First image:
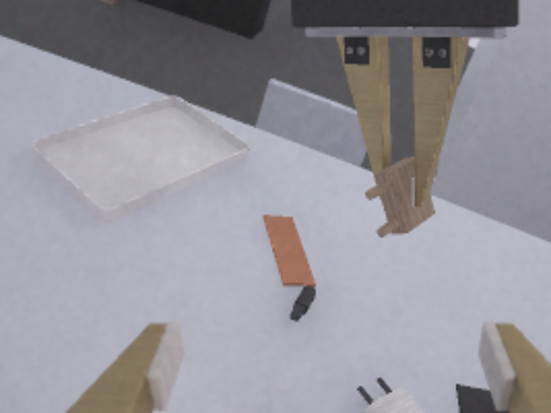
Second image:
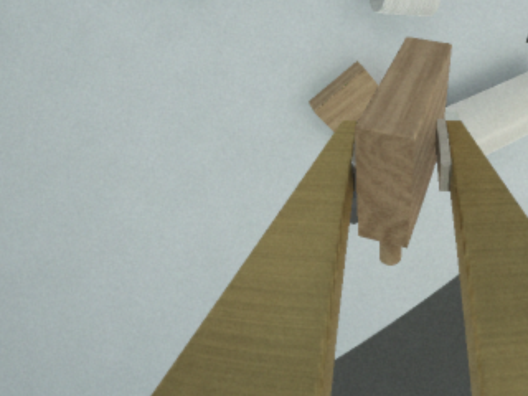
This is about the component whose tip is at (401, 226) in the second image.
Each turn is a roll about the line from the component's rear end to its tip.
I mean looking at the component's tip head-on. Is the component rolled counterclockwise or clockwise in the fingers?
counterclockwise
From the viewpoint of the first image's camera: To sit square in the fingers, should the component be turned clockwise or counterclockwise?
clockwise
